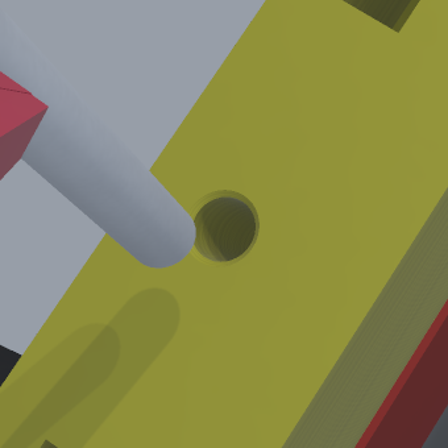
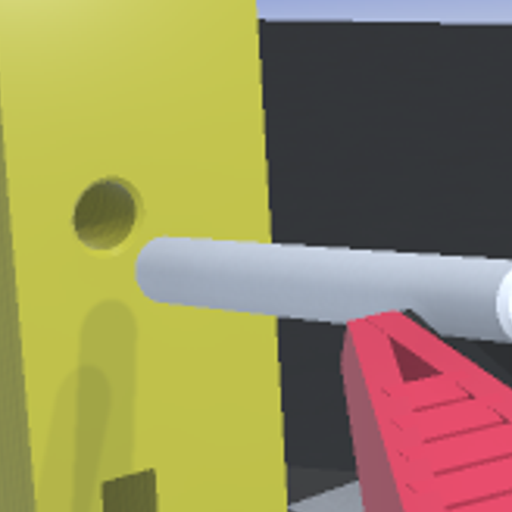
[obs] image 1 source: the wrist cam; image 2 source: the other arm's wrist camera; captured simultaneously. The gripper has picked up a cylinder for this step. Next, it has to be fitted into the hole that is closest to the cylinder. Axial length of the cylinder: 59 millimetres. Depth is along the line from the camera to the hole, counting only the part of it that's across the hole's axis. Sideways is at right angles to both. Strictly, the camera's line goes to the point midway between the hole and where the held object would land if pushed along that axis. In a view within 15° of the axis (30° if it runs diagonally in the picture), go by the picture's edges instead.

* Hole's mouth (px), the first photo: [221, 228]
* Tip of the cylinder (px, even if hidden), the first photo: [164, 238]
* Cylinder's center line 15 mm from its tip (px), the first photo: [113, 188]
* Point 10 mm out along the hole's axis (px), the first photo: [183, 213]
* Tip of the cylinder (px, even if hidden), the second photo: [161, 269]
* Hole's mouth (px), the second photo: [108, 217]
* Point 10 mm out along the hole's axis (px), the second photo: [157, 239]
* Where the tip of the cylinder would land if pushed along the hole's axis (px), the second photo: [110, 245]
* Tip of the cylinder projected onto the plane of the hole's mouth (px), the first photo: [205, 251]

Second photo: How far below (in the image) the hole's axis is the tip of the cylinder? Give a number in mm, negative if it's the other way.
2.4

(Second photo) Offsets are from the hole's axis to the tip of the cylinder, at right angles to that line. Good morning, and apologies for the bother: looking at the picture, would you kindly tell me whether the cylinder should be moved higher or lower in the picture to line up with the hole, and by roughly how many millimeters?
Higher, by 2.4 mm

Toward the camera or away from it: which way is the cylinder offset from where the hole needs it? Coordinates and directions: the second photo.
Away

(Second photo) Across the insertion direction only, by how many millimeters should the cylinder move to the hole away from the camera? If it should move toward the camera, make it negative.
-1.6 mm

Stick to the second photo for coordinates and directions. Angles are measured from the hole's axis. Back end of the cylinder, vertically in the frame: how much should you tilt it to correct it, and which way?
9°, down

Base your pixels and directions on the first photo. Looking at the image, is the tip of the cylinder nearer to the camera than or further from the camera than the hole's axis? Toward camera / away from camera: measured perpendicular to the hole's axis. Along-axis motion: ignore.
Further

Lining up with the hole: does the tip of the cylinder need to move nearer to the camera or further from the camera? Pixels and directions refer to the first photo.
Nearer
